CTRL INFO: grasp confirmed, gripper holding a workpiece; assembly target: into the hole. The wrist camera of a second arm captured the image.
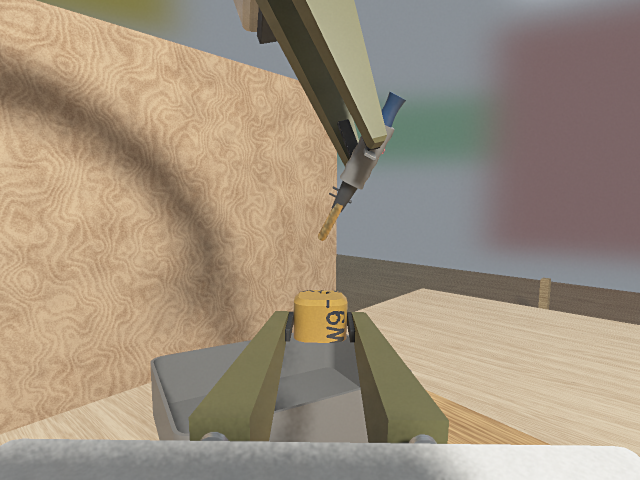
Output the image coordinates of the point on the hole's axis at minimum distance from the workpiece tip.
(325,238)
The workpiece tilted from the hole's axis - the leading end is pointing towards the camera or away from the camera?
Away
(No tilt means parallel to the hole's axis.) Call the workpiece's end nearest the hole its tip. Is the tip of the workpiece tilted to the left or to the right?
The tip is tilted to the left.
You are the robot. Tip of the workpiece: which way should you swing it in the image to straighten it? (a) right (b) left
a
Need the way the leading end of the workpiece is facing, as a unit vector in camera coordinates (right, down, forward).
[-0.44, 0.80, 0.40]
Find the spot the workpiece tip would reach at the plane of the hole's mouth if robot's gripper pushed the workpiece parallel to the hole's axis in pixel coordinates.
(320,294)
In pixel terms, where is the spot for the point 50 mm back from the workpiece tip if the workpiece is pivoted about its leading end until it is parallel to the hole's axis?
(322,106)
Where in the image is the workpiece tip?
(320,239)
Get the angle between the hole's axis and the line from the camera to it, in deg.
76 degrees
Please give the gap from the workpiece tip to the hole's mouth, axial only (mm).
22.1 mm
